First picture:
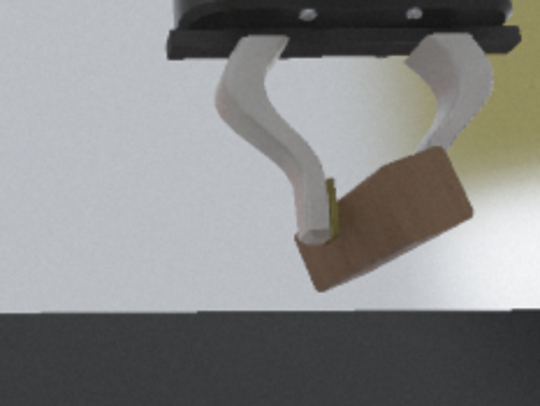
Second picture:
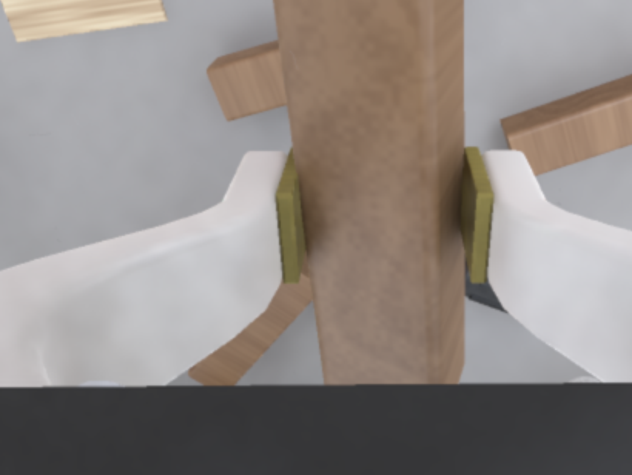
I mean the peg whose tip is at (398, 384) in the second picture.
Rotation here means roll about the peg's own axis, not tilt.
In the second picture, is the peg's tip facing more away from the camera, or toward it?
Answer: Away

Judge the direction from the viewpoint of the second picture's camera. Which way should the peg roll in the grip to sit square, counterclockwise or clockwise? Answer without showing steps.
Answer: Counterclockwise

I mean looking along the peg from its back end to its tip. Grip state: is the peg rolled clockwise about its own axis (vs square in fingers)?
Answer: Yes

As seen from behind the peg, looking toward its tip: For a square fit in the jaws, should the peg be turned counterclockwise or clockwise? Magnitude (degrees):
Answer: 18° counterclockwise
